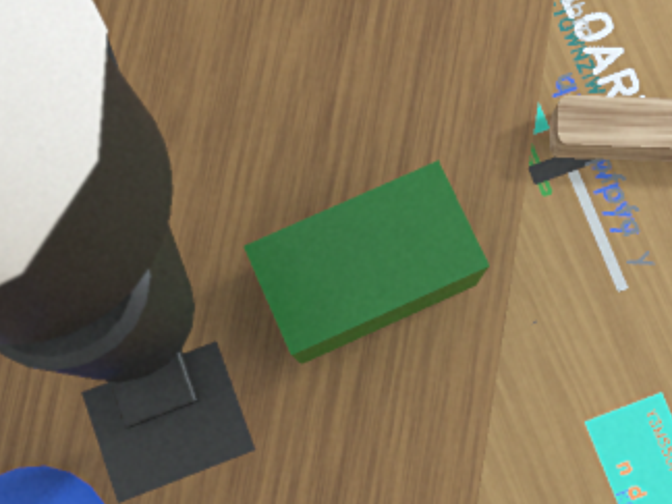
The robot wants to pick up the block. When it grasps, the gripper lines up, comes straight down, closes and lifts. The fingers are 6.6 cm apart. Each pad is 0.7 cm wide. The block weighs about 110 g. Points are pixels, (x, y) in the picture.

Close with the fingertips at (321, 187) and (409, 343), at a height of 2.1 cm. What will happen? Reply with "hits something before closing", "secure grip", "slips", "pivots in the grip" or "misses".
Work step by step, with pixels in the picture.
Way in: clear.
The fingers overlap it by 2.0 cm from their tips.
Width at the pads: 4.1 cm
Once gripped, the pads press on it about 5° from head-on.
Weight: about 110 g
Center of mass: (366, 267), 0.0 cm horizontally from the middle of where it's gripped
The pads can hold that.
Answer: secure grip
